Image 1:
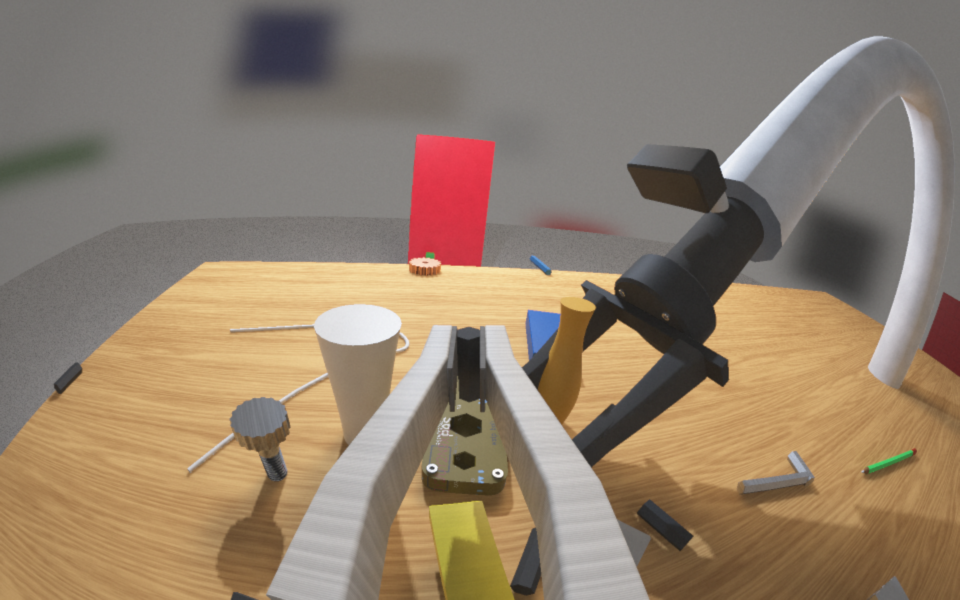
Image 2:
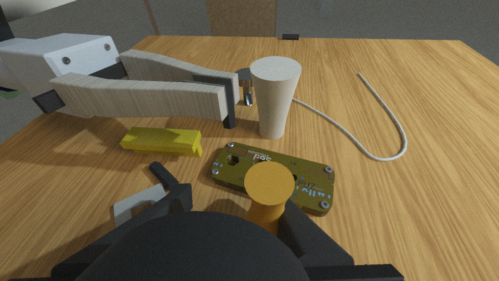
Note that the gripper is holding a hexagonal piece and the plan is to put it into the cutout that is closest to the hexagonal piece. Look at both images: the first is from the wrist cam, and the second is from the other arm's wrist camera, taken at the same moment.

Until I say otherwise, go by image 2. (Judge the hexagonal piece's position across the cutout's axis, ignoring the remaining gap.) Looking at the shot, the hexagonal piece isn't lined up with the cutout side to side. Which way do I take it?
Left
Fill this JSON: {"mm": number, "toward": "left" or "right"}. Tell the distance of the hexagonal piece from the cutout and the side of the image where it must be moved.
{"mm": 2.3, "toward": "left"}
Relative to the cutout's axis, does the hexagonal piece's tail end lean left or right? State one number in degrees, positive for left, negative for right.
-1
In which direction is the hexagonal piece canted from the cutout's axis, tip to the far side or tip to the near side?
Near side
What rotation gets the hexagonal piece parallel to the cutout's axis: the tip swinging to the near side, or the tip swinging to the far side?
Far side
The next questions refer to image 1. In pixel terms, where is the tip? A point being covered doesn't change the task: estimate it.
[469, 394]
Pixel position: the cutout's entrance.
[464, 460]
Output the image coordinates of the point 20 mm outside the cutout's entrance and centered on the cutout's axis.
[467, 433]
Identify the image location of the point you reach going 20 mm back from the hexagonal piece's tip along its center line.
[468, 358]
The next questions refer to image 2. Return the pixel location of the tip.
[229, 125]
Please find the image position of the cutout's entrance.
[232, 160]
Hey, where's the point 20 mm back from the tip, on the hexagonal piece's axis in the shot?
[226, 101]
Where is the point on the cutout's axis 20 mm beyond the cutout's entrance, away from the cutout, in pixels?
[229, 145]
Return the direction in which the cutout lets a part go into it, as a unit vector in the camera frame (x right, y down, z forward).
[0.04, 0.68, 0.73]
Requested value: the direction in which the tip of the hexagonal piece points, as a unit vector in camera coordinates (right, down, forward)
[0.04, 0.76, 0.65]
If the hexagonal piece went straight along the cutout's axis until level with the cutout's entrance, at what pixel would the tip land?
[234, 159]
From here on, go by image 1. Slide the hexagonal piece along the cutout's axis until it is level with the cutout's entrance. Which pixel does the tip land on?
[462, 457]
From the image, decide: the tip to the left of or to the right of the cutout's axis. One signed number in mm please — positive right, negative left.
-1.3
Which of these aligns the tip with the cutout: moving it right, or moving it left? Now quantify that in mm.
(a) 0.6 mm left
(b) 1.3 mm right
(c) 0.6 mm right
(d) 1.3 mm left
b
